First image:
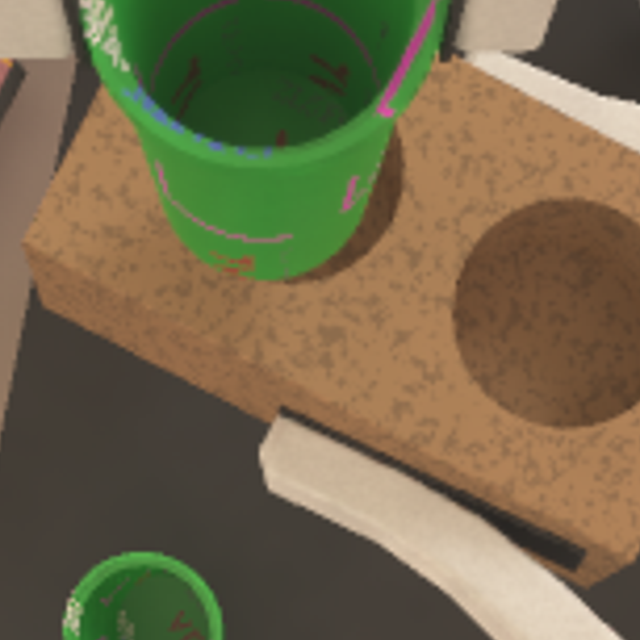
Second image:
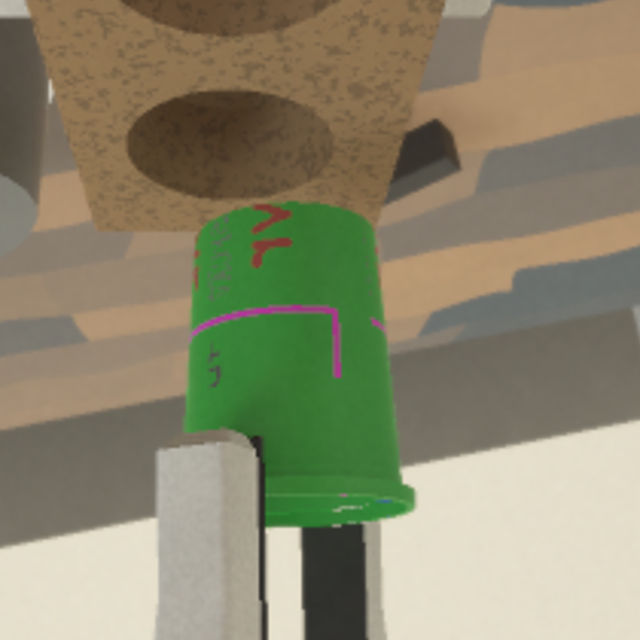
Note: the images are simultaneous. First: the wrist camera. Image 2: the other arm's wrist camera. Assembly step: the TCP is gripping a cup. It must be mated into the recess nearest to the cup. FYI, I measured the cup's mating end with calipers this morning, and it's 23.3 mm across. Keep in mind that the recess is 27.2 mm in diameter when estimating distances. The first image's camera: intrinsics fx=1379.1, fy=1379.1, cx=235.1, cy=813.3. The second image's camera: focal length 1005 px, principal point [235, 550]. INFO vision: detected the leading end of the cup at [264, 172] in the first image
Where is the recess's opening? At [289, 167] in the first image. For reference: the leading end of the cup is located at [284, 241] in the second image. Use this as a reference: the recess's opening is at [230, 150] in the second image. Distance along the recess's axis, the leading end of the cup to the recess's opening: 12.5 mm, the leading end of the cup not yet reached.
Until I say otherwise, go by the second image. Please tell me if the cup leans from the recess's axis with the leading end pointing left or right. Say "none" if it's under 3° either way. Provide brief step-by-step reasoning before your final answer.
Leading end at [284, 241]
30 mm back along its center line: [290, 470]
If it were straight, that would be at [286, 469]
The difference has a component of 4.3 px right
At about 7.96 px/mm, that's 4.3 / 7.96 = 0.5 mm
Its rear end leans asin(0.5 / 30) = 1° that way, so its leading end points left
So: none
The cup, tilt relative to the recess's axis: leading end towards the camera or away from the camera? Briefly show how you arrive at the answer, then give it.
If it were straight, the cup would be seen about 65° from end-on
It's seen about 67° from end-on
Its rear end leans 67 - 65 = 2° away from the camera, so its leading end points towards the camera
So: towards
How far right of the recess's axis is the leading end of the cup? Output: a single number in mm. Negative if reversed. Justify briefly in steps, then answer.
Leading end at [284, 241], recess at [230, 150]
Gap along the axis ≈ 12.5 mm
Pushed straight in, it lands at [284, 151]
Its miss has a component of 54.1 px right
Scale that way ≈ 7.65 px/mm
Offset = 54.1 / 7.65 = 7.1 mm
So: 7.1
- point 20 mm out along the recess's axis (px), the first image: [300, 79]
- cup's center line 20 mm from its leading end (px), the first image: [264, 77]
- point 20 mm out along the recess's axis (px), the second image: [230, 296]
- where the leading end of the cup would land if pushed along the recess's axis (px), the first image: [260, 220]
